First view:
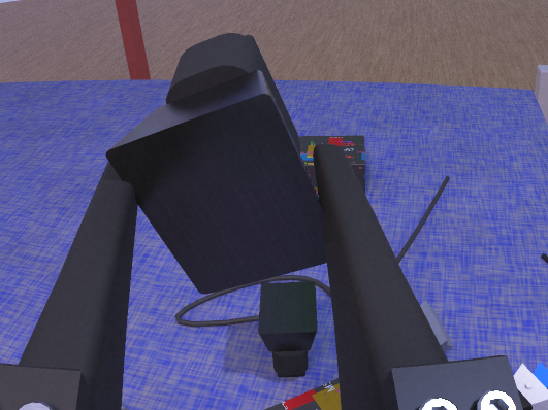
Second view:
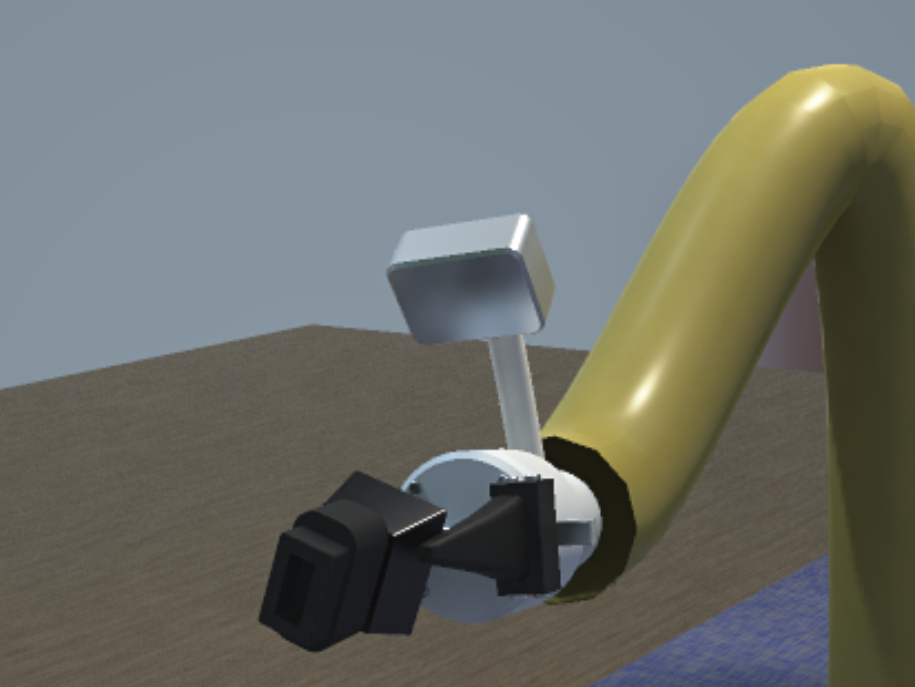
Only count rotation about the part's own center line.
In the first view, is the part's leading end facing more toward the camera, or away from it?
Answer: away

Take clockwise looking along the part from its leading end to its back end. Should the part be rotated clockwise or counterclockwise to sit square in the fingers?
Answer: counterclockwise

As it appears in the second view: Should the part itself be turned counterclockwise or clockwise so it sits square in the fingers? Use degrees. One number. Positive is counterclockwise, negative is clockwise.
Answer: 25
